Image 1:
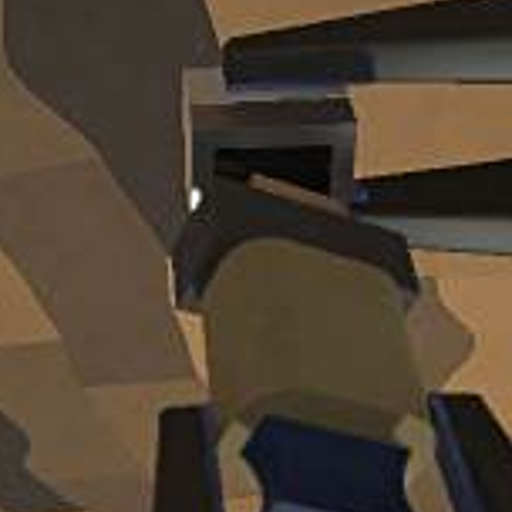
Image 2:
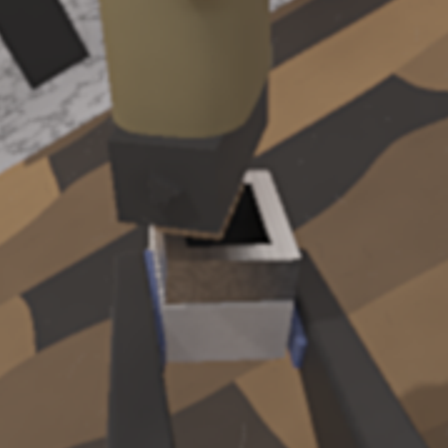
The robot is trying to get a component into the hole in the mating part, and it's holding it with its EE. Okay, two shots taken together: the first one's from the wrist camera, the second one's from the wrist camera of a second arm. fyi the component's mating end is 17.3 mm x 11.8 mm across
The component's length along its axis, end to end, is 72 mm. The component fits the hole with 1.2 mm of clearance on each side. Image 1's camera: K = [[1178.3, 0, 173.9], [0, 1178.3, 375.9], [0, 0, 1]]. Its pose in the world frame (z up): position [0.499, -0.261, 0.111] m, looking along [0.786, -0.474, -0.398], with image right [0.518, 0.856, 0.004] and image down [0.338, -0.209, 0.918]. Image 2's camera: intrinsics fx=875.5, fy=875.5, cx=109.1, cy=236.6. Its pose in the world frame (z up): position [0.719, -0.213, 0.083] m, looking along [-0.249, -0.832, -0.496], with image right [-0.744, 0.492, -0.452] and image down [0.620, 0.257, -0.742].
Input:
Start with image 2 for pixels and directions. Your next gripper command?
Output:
Swing the component's rear end 6 degrees right, pivoting on its tip. Turn it 23 degrees counterclockwise, as seen from its rear end. Move the component 3.6 mm right and 2.3 mm away from the camera. Then slide it straight in.
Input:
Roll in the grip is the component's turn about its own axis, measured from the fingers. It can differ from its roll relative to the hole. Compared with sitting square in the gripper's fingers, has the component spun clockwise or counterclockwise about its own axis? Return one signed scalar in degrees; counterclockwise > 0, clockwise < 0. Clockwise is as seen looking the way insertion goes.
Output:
-23
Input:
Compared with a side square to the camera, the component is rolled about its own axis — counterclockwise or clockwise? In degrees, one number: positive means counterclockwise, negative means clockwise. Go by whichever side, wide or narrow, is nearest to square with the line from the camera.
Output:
-18
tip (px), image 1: (282, 210)
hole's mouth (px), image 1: (272, 185)
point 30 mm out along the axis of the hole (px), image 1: (295, 283)
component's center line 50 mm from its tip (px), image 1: (320, 421)
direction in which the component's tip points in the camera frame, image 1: [-0.05, -0.72, 0.69]
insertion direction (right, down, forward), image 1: [-0.05, -0.64, 0.77]
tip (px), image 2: (201, 209)
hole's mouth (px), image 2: (221, 213)
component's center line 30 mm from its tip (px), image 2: (191, 55)
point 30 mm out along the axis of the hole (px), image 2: (234, 61)
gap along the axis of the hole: 2.2 mm
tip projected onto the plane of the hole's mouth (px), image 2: (200, 218)
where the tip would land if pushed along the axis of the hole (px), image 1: (280, 204)
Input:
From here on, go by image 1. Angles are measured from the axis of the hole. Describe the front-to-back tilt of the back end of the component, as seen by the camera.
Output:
Leaning away from the camera
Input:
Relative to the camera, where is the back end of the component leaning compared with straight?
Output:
Away from the camera
